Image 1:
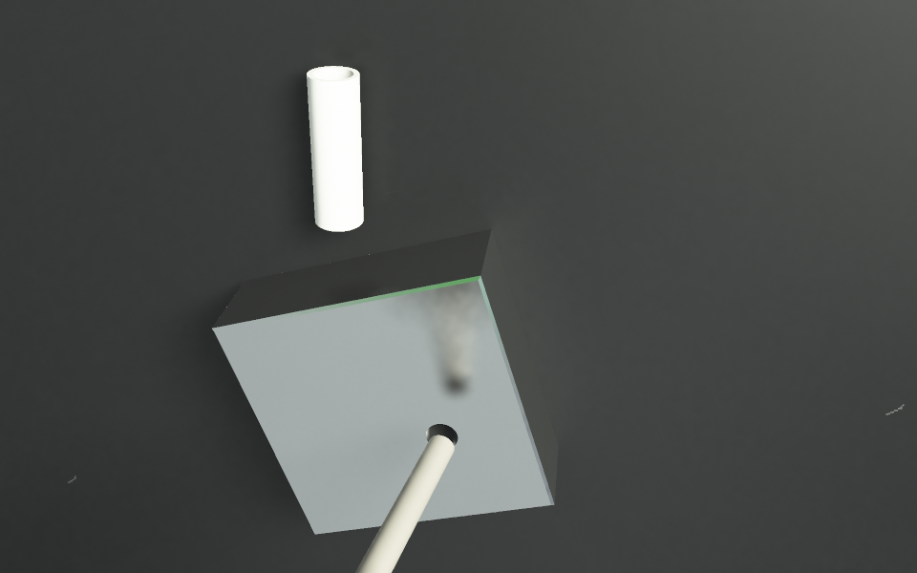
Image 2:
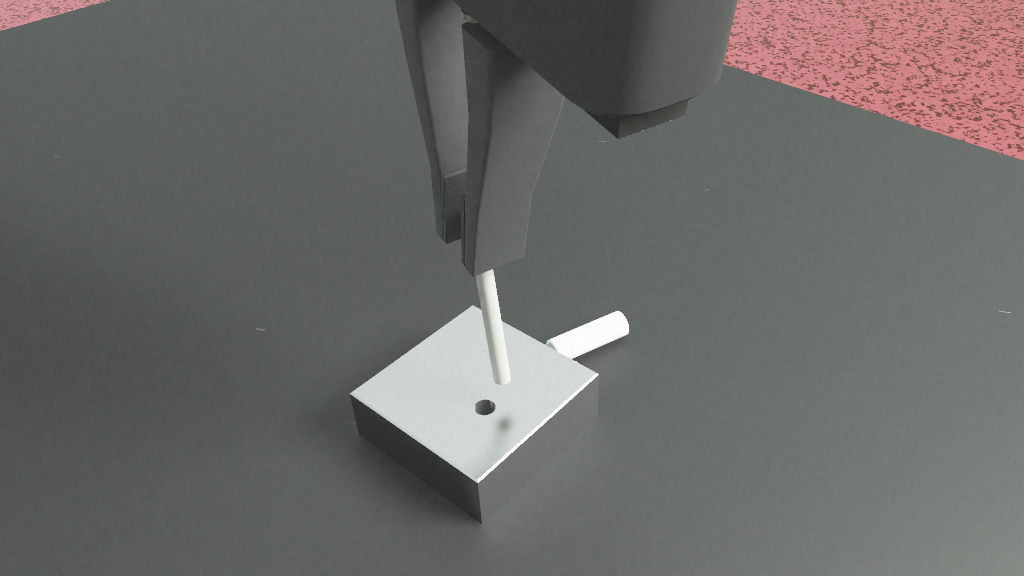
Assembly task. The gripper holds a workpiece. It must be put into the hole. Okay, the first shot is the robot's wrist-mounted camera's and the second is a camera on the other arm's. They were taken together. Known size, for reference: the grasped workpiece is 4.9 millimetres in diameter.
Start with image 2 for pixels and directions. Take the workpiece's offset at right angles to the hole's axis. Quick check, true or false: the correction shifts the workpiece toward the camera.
True

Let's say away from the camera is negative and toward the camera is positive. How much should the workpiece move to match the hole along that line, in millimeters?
+1.3 mm

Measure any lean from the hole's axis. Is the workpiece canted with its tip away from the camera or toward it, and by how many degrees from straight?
Tip toward the camera, 10°

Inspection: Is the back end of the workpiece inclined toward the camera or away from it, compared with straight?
The back end is inclined 10° away from the camera.

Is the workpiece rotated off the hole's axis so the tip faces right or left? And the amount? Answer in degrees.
5 degrees right

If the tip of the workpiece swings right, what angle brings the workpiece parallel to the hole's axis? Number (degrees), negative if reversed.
-5

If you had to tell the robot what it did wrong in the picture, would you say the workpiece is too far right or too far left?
I'd say it's too far right.
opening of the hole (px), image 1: x=441, y=436
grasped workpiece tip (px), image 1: x=441, y=446
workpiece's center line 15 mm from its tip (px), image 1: x=411, y=501
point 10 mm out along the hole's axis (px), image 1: x=433, y=471
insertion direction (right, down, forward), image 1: [0.14, -0.50, 0.86]
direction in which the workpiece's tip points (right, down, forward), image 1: [0.32, -0.47, 0.82]
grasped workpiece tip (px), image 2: x=502, y=379
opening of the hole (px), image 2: x=484, y=407
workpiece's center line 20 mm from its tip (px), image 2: x=492, y=320
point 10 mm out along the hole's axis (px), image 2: x=482, y=382
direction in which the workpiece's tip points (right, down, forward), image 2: [0.13, 0.87, 0.48]
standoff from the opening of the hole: 0.0093 m
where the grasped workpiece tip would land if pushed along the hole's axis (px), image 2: x=503, y=402
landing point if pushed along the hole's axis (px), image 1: x=449, y=414
